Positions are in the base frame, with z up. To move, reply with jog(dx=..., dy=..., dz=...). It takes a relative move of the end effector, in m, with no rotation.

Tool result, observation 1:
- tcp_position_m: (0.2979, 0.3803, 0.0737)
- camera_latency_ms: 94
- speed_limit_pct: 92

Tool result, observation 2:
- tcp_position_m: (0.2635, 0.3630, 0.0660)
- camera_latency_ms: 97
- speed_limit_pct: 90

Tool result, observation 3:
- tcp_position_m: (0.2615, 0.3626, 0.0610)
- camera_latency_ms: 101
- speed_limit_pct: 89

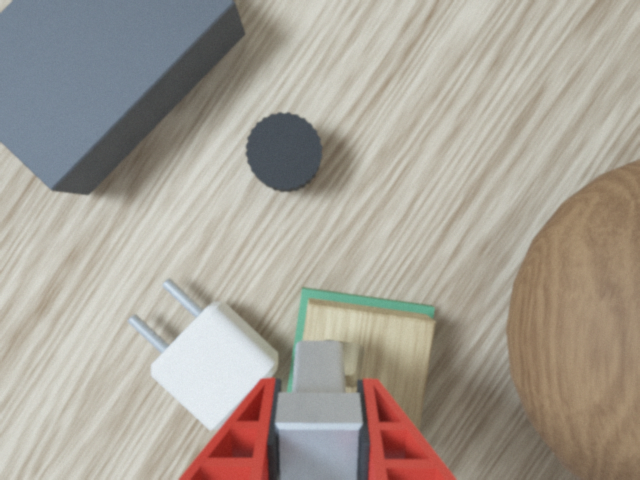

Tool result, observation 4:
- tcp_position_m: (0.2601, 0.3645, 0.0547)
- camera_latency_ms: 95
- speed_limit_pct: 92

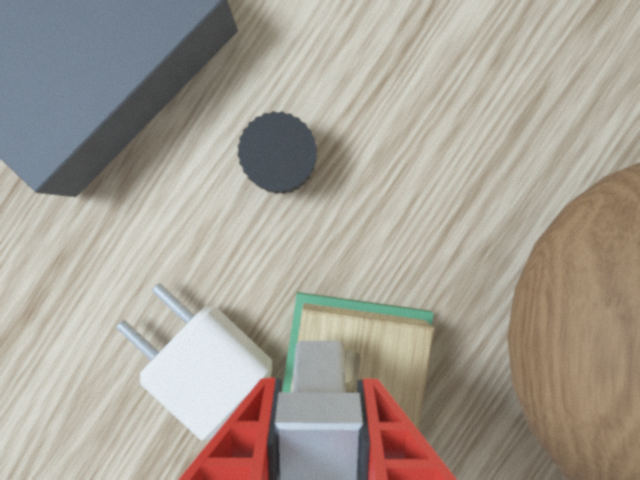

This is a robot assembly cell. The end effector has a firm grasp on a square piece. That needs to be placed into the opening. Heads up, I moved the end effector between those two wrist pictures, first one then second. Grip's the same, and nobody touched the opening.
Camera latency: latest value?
95 ms

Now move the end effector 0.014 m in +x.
jog(dx=0.0140, dy=0.0000, dz=0.0000)
